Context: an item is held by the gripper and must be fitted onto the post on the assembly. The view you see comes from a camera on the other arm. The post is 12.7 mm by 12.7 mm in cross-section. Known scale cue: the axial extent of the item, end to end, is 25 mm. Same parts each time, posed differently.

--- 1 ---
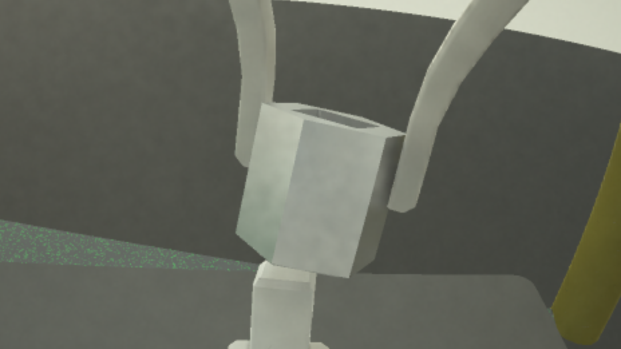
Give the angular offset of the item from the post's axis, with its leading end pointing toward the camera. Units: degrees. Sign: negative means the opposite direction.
0
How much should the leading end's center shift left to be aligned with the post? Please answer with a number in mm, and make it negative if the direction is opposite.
3
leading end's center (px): (305, 248)

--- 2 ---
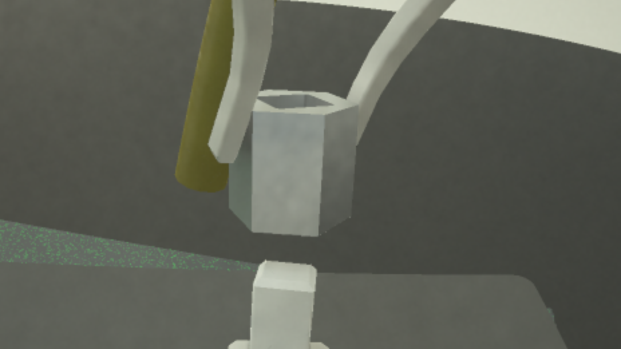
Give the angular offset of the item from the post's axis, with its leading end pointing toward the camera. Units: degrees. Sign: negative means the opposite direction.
-6
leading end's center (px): (289, 213)

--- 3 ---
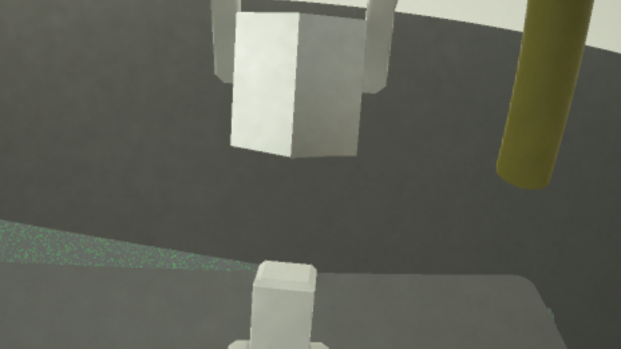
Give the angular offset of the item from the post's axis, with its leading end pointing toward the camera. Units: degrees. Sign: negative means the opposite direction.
0
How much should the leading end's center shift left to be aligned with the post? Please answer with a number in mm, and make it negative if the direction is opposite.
0
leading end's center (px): (295, 145)
